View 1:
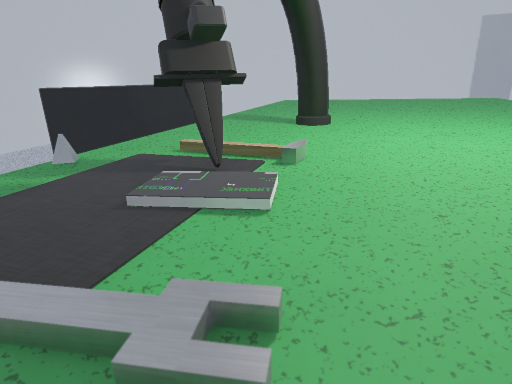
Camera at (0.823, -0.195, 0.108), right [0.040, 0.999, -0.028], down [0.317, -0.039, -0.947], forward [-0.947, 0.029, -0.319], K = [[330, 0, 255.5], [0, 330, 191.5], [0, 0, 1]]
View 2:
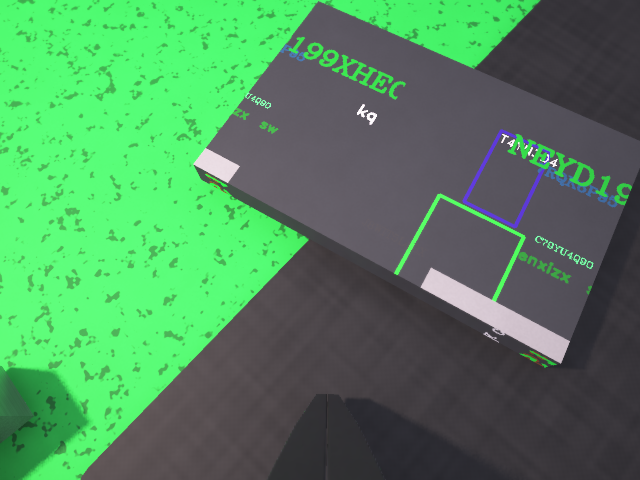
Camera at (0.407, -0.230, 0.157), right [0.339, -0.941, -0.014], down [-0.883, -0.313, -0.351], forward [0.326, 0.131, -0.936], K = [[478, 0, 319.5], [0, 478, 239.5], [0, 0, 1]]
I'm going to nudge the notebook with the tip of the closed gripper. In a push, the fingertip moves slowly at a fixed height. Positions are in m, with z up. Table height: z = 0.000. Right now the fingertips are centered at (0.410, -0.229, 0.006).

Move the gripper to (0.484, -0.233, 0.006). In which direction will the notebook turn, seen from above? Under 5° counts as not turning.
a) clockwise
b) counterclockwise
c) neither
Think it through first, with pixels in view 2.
The push goes from (327, 409) to (407, 201).
In view 2, it goes mostly up.
The center of mass is at (418, 162).
The push's line passes through the center of mass.
Pushing up, through the center of mass, slides it with almost no turn.
Answer: c

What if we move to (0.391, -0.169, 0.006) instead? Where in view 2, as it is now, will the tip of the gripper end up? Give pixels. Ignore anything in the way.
(118, 400)

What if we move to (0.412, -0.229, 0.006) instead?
(330, 401)

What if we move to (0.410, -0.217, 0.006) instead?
(289, 395)

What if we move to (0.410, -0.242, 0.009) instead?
(368, 425)
